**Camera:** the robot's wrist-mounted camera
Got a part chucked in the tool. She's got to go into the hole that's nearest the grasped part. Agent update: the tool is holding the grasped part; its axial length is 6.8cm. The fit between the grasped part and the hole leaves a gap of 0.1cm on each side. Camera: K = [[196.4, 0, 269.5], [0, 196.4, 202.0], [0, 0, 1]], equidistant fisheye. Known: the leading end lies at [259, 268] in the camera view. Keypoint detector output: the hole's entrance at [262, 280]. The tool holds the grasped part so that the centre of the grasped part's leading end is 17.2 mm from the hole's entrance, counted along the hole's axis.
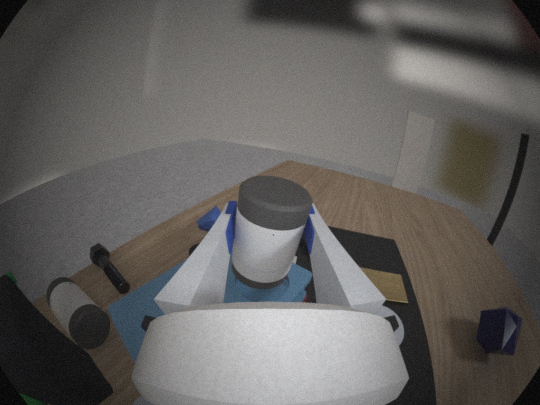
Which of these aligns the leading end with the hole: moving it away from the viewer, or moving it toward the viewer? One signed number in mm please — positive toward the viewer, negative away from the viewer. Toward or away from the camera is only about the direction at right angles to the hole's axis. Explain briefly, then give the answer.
Leading end at [259, 268], hole at [262, 280]
Gap along the axis ≈ 17.2 mm
Pushed straight in, it lands at [259, 281]
Its miss has a component of 1.4 px toward the viewer
Scale that way ≈ 0.92 px/mm
Offset = 1.4 / 0.92 = 1.5 mm
=> -1.5

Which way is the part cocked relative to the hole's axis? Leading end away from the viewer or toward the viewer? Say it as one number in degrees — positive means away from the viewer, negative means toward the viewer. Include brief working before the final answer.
If it were straight, the part would be seen about 42° from end-on
It's seen about 43° from end-on
Its tail end leans 43 - 42 = 1° away from the viewer, so its leading end points toward the viewer
=> -1

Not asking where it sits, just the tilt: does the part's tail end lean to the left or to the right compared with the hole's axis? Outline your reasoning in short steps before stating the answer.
Leading end at [259, 268]
50 mm back along its center line: [271, 214]
If it were straight, that would be at [261, 213]
The difference has a component of 10.5 px to the right
At about 1.61 px/mm, that's 10.5 / 1.61 = 6.5 mm
Its tail end leans asin(6.5 / 50) = 7° that way, so its leading end points to the left
=> Right
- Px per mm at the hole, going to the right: 1.2
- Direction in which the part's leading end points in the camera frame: [-0.18, 0.87, 0.47]
